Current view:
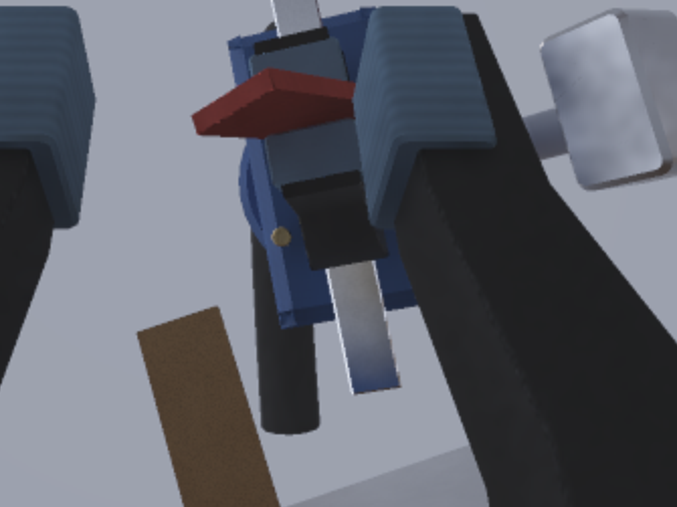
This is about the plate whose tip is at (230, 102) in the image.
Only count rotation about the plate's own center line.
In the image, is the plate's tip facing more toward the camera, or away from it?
toward

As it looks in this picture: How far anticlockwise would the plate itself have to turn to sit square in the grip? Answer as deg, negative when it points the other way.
-10

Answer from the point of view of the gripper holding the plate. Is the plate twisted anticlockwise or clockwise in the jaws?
clockwise

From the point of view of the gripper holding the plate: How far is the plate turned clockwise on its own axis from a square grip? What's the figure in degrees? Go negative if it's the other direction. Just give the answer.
10

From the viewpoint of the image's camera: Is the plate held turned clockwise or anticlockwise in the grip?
anticlockwise
